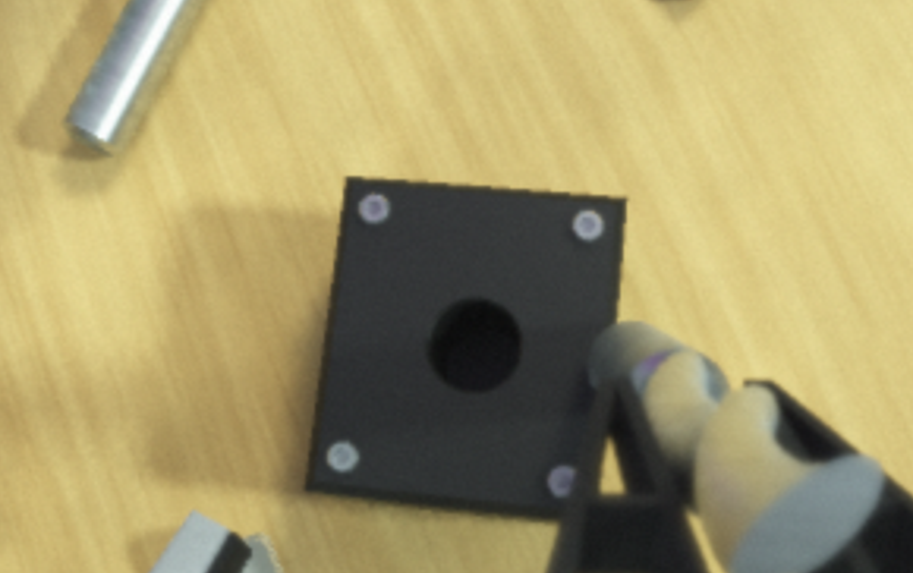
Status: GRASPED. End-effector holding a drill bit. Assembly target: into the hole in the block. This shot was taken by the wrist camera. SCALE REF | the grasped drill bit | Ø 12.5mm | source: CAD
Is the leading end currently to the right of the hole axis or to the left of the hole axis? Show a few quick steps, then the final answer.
Leading end at [629, 363], hole at [474, 345]
Gap along the axis ≈ 1.4 mm
Pushed straight in, it lands at [629, 365]
Its miss has a component of 154.7 px right
Scale that way ≈ 6.96 px/mm
Offset = 154.7 / 6.96 = 22.2 mm
So: Right

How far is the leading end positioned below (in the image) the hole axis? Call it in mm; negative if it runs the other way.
3.8

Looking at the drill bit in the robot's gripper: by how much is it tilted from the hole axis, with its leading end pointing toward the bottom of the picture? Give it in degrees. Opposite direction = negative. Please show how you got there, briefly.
Leading end at [629, 363]
50 mm back along its center line: [685, 413]
If it were straight, that would be at [648, 292]
The difference has a component of 120.4 px toward the bottom of the picture
At about 9.58 px/mm, that's 120.4 / 9.58 = 12.6 mm
Its back end leans asin(12.6 / 50) = 15° that way, so its leading end points toward the top of the picture
So: -15
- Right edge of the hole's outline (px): [519, 343]
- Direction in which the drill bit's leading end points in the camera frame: [0.14, -0.03, 0.99]
